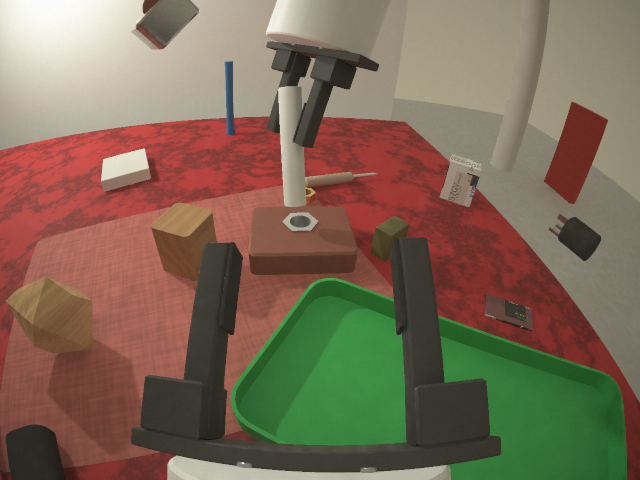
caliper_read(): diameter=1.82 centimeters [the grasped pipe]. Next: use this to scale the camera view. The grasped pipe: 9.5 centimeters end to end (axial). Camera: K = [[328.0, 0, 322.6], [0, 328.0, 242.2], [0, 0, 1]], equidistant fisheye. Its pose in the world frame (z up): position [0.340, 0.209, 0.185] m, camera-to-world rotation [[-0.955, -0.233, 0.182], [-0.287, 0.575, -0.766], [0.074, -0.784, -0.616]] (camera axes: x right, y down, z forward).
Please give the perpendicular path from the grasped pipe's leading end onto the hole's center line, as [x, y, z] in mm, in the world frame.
[-3.3, -5.0, 0.0]
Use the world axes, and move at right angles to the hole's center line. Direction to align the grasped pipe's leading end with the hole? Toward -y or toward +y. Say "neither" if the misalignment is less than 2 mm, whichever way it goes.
-y
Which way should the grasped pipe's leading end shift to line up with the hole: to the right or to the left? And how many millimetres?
5 mm right
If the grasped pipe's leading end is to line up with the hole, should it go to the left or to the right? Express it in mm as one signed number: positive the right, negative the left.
5
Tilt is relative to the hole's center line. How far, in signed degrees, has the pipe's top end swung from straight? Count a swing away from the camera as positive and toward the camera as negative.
+18°
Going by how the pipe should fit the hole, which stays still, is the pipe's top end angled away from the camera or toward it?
The top end is angled 18 degrees away from the camera.
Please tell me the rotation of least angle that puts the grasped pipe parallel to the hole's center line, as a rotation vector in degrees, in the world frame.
[-15, -11, 0]
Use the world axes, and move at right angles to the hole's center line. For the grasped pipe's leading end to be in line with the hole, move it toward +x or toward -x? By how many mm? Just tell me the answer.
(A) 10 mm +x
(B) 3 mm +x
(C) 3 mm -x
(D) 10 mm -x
C
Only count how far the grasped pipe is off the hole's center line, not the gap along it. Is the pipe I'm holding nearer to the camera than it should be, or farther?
It's nearer than it should be.
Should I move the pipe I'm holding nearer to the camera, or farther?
I should move it farther.
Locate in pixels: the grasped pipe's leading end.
(295, 204)
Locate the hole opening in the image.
(300, 221)
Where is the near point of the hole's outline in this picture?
(300, 227)
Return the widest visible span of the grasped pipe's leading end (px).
22
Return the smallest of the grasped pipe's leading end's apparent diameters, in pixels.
5
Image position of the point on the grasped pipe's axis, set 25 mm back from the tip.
(293, 174)
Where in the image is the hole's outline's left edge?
(289, 221)
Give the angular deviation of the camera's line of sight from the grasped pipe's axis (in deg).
77
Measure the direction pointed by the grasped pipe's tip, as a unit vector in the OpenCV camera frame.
[0.03, 0.94, 0.35]
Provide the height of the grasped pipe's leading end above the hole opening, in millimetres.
19
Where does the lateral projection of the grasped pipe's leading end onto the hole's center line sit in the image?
(301, 202)
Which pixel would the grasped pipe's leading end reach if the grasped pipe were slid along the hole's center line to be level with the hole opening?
(294, 223)
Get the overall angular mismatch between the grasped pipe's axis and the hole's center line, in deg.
19
